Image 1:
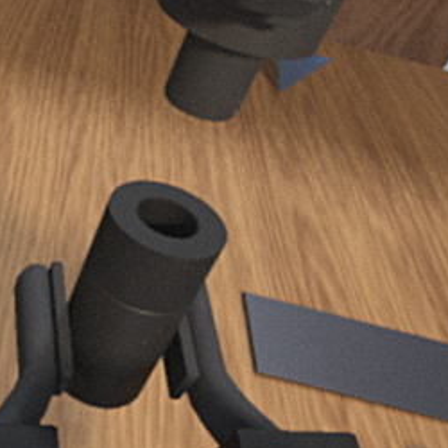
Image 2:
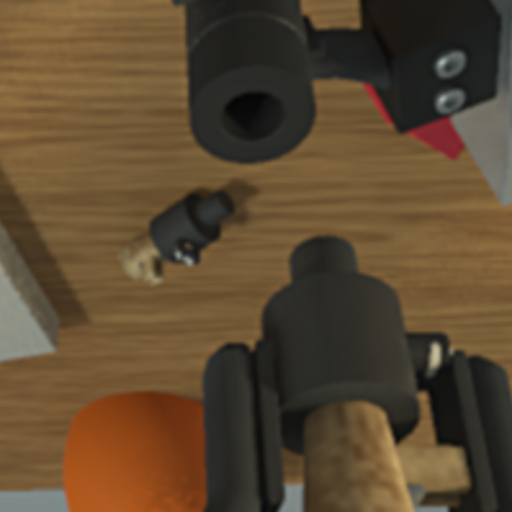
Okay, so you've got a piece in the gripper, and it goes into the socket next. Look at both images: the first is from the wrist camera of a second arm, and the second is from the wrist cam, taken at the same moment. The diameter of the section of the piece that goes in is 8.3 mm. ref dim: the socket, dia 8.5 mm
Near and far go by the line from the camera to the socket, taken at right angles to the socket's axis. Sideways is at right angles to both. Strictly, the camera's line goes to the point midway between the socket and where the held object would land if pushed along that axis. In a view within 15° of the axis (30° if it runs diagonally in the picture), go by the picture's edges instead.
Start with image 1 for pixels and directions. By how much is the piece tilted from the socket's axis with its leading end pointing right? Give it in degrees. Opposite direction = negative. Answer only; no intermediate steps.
0
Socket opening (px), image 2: (252, 117)
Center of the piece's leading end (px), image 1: (199, 102)
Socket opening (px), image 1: (168, 217)
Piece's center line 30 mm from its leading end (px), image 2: (351, 469)
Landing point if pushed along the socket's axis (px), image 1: (135, 242)
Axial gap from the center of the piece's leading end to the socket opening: 20.3 mm
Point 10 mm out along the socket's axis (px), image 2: (257, 171)
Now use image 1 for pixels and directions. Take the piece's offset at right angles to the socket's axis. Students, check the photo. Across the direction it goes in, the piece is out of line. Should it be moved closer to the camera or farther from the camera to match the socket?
Farther
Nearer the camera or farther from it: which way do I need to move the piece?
Farther from it.
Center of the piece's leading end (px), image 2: (321, 256)
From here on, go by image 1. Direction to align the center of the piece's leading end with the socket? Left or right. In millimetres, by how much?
Right, 2.5 mm
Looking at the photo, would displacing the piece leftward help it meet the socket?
No
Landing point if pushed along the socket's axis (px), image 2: (306, 142)
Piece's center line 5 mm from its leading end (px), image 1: (218, 59)
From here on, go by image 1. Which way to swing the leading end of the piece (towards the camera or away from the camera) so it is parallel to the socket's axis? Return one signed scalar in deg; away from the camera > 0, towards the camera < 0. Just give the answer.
0
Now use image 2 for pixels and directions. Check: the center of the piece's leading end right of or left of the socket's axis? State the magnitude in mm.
Right, 6.7 mm
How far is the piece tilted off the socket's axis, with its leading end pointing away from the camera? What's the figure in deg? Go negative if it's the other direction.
0
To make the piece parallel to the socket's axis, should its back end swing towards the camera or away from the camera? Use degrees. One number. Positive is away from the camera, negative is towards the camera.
0
